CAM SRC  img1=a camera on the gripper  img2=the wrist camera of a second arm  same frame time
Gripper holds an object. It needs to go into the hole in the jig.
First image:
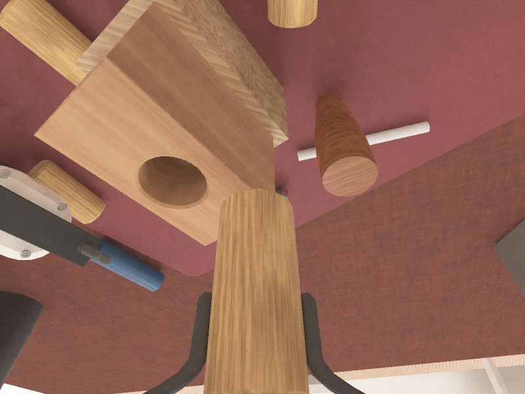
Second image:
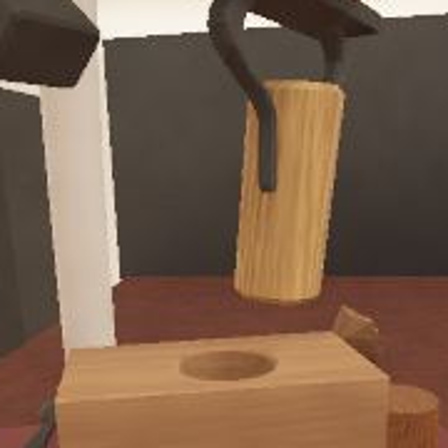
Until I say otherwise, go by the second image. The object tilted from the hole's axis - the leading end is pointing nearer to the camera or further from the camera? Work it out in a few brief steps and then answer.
If it were straight, the object would be seen about 78° from end-on
It's seen about 76° from end-on
Its tail end leans 78 - 76 = 2° nearer to the camera, so its leading end points further from the camera
=> further
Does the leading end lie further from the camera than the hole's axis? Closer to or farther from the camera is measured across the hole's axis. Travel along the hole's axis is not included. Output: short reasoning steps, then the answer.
The second image: leading end at (276, 294), hole at (226, 362)
The first image: leading end at (256, 208), hole at (172, 184)
Let g be the gap along the axis, d the offset away from the second image's camera, and s the offset to the right in the second image
s ≈ 14.4 mm
In the second image it looks 20.2 mm out along the axis: 0.95 g + 0.32 d - 0.02 s = 20.2
In the first image it looks -0.1 mm out along the axis: 0.72 g - 0.52 d + 0.46 s = -0.1
Solving: g = 11.7 mm, d = 29.2 mm
=> yes
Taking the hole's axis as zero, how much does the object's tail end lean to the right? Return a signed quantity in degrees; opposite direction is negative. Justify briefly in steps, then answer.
Leading end at (276, 294)
50 mm back along its center line: (293, 119)
If it were straight, that would be at (276, 119)
The difference has a component of 16.4 px to the right
At about 3.63 px/mm, that's 16.4 / 3.63 = 4.5 mm
Its tail end leans asin(4.5 / 50) = 5° that way, so its leading end points to the left
=> 5
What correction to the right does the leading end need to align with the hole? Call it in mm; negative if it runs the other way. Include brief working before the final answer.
Leading end at (276, 294), hole at (226, 362)
Gap along the axis ≈ 11.7 mm
Pushed straight in, it lands at (276, 331)
Its miss has a component of 50.1 px to the right
Scale that way ≈ 3.48 px/mm
Offset = 50.1 / 3.48 = 14.4 mm
=> -14.4
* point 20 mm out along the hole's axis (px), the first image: (160, 225)
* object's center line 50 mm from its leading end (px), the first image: (256, 364)
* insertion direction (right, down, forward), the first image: [0.00, -0.73, 0.69]
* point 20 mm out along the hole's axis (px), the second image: (224, 288)
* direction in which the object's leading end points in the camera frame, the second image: [-0.05, 0.94, 0.33]
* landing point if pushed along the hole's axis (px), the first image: (256, 185)
